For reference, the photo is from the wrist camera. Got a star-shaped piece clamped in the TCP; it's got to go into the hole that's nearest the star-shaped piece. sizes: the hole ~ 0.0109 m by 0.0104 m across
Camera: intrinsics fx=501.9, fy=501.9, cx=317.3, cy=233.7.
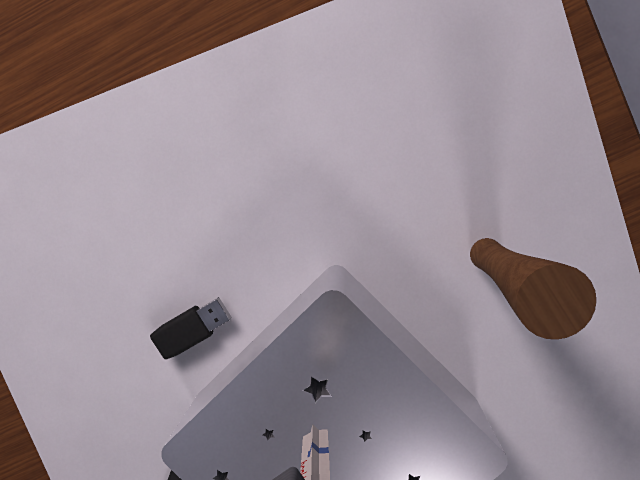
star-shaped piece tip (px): [316, 436]
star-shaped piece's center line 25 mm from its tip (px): [316, 472]
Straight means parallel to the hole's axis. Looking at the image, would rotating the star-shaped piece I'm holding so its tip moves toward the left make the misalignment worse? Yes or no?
Yes
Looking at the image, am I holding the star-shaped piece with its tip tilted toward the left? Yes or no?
Yes
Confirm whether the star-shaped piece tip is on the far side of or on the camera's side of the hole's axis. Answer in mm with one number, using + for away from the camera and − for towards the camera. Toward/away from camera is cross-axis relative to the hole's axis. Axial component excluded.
+2
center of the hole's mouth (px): [317, 389]
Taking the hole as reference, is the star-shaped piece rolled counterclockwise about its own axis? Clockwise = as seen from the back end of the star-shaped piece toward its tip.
no
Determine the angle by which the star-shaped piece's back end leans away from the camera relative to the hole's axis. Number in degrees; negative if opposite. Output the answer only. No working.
-9
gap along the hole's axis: 32 mm
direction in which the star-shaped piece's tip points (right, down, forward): [0.00, 0.00, 1.00]
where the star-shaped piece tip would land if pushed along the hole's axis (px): [321, 393]
